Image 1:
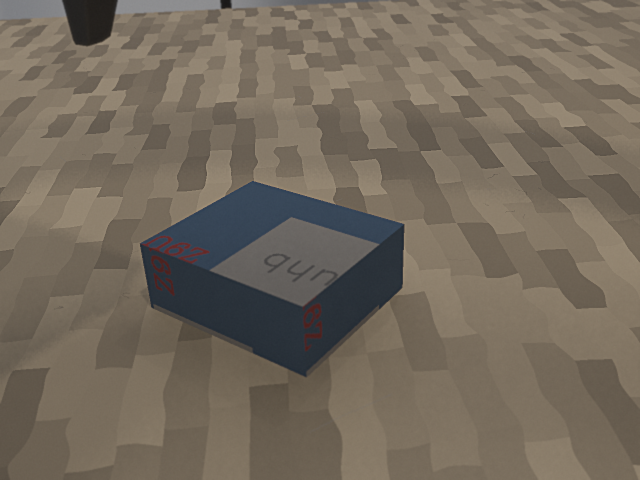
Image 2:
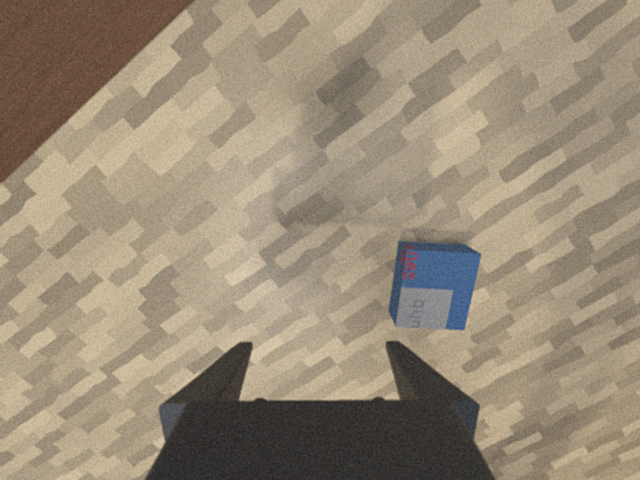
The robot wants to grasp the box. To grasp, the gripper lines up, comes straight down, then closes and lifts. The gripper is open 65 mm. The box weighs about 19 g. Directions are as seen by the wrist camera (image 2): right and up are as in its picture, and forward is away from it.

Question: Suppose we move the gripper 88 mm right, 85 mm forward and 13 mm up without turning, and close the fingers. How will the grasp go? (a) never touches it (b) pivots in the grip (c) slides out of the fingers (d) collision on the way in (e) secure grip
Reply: e

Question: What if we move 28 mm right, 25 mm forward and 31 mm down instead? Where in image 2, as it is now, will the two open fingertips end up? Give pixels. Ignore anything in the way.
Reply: (312, 383) and (424, 382)

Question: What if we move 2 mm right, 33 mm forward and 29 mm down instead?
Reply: (269, 373) and (377, 372)

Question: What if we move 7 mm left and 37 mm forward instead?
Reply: (255, 323) and (360, 322)

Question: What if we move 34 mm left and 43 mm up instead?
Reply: (183, 256) and (316, 255)
